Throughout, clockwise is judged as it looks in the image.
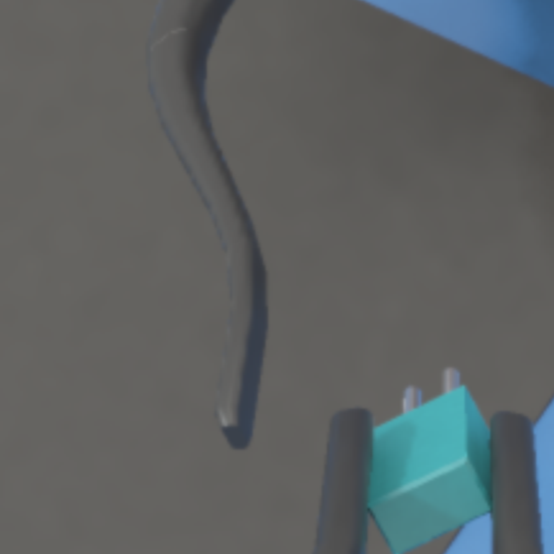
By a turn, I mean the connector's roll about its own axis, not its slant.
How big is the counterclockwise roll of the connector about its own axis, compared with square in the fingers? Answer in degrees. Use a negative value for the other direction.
29
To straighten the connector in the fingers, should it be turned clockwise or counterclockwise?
clockwise
